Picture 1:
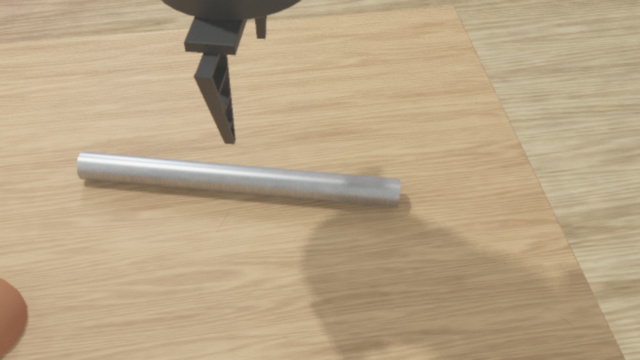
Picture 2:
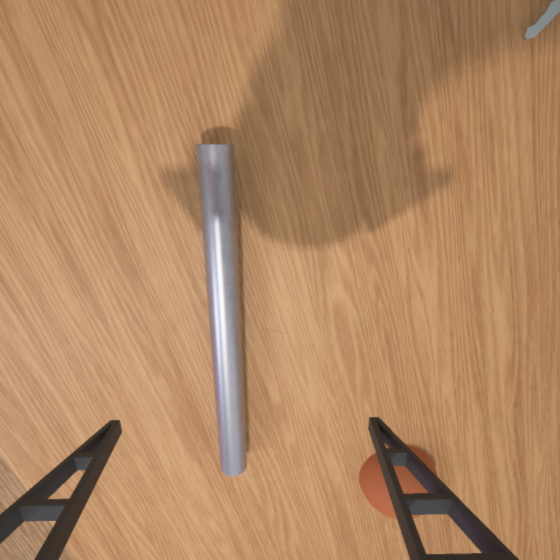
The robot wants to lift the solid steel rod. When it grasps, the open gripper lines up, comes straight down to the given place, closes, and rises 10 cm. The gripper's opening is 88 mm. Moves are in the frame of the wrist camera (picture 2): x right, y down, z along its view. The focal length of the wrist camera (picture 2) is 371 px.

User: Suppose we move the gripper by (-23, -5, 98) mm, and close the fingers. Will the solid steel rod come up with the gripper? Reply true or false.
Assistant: false

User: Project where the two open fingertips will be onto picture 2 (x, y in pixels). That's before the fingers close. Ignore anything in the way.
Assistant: (152, 355) and (294, 354)
